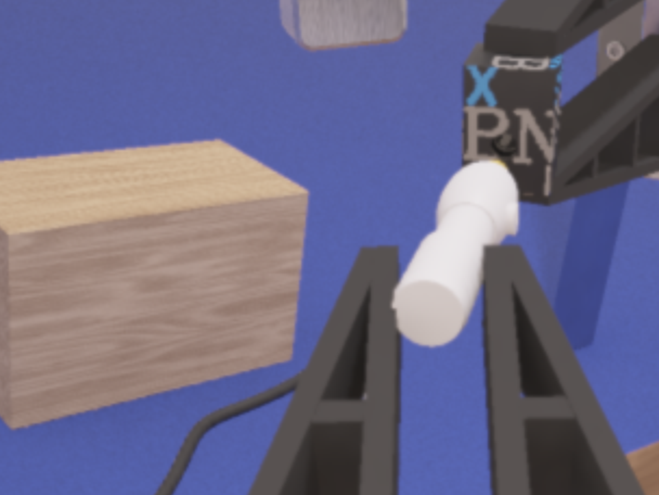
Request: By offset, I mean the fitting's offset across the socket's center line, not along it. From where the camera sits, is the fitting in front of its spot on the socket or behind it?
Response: in front
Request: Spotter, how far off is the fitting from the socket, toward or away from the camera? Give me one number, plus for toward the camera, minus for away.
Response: +3.6 mm
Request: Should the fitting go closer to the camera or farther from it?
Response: Farther
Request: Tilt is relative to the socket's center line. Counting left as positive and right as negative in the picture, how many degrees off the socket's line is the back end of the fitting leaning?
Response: 2°
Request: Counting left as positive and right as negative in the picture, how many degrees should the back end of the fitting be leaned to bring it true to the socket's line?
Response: -2°
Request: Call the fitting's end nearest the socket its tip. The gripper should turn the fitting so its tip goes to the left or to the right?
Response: So the tip goes to the left.
